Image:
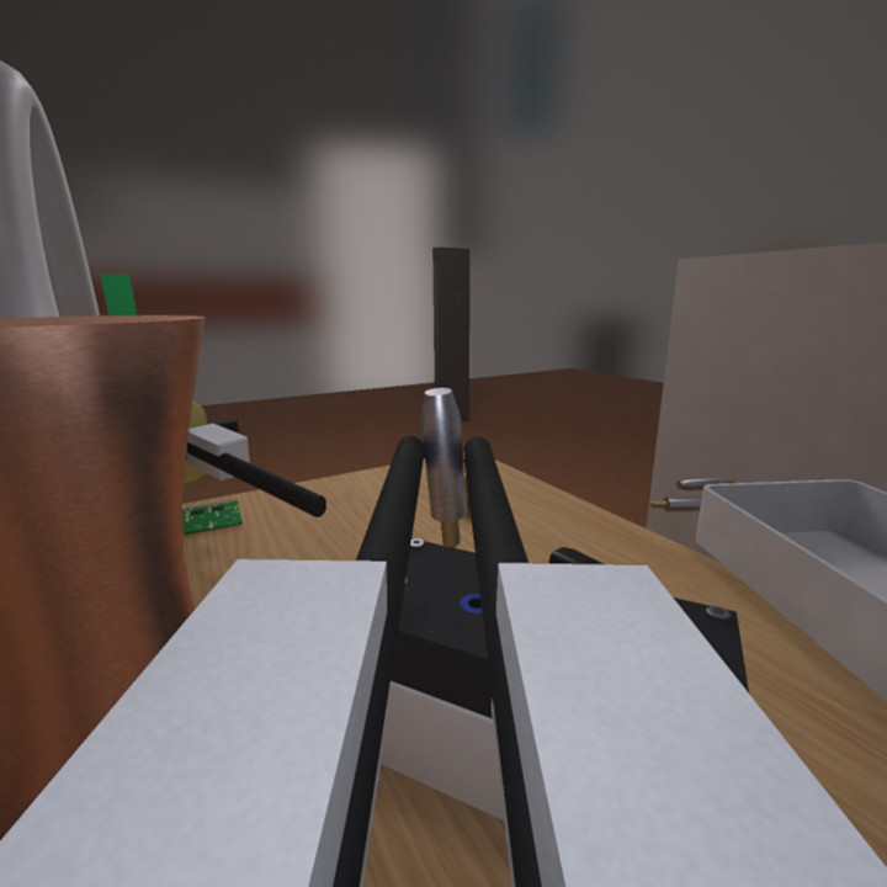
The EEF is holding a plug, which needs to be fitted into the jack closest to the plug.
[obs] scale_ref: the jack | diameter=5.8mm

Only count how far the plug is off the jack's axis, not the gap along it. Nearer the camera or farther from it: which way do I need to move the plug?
Farther from it.
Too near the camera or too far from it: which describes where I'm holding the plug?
Too near the camera.
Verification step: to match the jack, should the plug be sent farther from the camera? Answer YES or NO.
YES
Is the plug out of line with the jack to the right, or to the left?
left
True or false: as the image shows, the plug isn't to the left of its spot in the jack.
False
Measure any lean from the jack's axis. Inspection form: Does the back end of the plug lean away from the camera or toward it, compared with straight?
The back end leans 4° toward the camera.
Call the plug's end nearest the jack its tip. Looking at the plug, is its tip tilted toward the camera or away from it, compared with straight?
away
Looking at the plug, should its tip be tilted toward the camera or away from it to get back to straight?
toward
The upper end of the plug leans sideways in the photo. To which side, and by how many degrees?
Left, 4°
